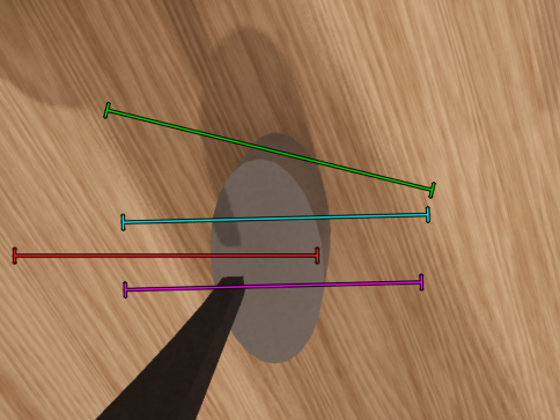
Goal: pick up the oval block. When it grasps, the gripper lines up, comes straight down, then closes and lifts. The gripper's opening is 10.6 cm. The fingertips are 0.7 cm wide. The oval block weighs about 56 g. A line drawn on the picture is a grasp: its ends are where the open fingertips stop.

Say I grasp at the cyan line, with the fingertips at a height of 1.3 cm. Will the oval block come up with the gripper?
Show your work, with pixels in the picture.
Open fingertips: [123, 222] and [427, 214]
Way in: clear.
The fingers overlap it by 1.4 cm from their tips.
Width at the pads: 3.5 cm
Once gripped, the pads press on it head-on.
Weight: about 56 g
Center of mass: [275, 248], 1.2 cm horizontally from the middle of where it's gripped
The pads can hold that.
Answer: Yes.
